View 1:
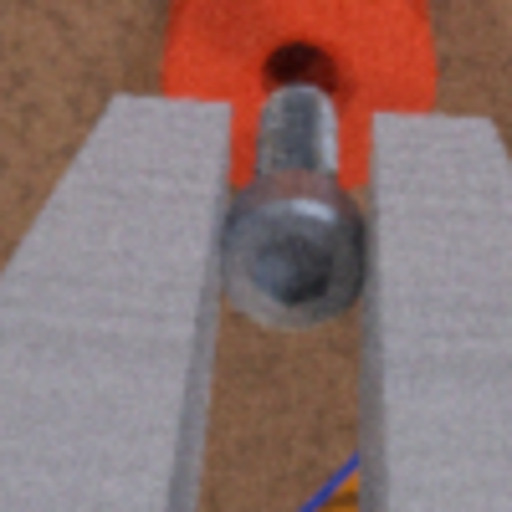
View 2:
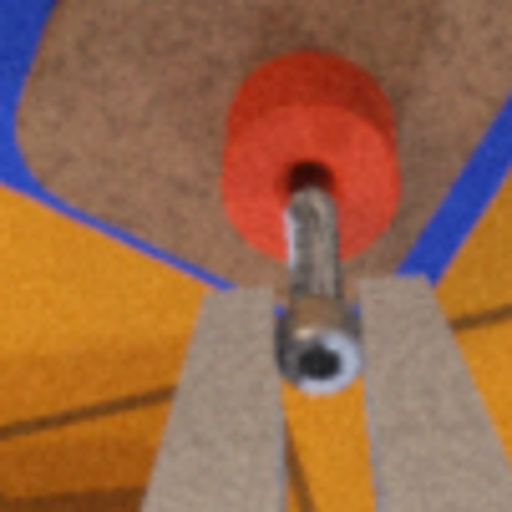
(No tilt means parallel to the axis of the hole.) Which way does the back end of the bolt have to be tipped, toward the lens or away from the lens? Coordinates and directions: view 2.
Toward the lens
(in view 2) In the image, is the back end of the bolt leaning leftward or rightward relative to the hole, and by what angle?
Rightward, 2°
